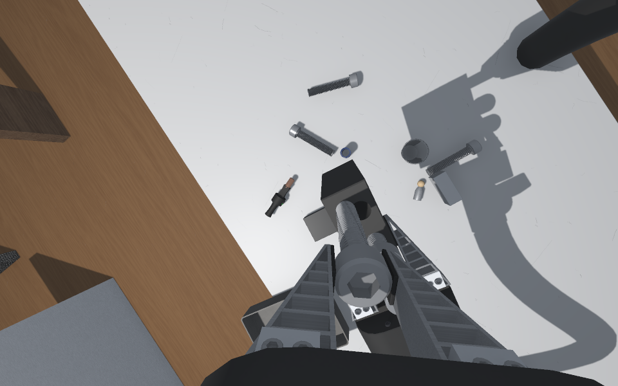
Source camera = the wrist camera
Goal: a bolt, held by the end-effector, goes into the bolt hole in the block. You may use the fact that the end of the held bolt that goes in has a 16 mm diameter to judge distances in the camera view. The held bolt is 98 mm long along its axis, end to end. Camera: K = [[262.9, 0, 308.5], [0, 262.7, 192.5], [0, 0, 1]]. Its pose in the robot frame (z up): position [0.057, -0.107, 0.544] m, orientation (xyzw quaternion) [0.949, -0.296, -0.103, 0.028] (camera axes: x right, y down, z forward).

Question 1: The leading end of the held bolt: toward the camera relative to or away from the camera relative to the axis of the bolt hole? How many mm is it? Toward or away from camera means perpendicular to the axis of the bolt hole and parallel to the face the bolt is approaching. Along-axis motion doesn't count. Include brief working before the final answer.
Tip at (345, 209), bolt hole at (360, 210)
Gap along the axis ≈ 1.4 mm
Pushed straight in, it lands at (345, 209)
Its miss has a component of 5.5 px toward the camera
Scale that way ≈ 1.19 px/mm
Offset = 5.5 / 1.19 = 4.6 mm
Answer: toward, 4.6 mm

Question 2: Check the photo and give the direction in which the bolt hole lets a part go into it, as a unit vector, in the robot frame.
[0.00, 0.20, -0.98]

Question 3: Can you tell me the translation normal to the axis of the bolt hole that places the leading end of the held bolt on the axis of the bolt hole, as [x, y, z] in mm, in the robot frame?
[9.3, -7.8, -1.6]

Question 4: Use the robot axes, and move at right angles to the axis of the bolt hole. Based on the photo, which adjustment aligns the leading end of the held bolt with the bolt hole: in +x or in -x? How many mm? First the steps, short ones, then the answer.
Move right ≈ 11.3 mm, along [0.95, -0.31, -0.06]
Move away from the camera ≈ 4.6 mm, along [-0.32, -0.93, -0.19]
x: 11.3 × 0.95 + 4.6 × -0.32 = 9.3 mm
Answer: +x, 9.3 mm

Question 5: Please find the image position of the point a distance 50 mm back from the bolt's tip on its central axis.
(352, 237)

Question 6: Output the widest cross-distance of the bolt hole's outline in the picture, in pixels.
21 px

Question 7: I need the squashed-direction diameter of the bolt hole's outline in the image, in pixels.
19 px

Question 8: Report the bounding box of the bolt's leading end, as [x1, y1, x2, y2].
[336, 201, 354, 218]

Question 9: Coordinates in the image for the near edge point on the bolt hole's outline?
(358, 201)

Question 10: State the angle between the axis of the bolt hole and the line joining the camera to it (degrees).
21°

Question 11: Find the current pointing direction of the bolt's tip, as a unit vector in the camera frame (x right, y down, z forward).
[0.05, -0.27, 0.96]
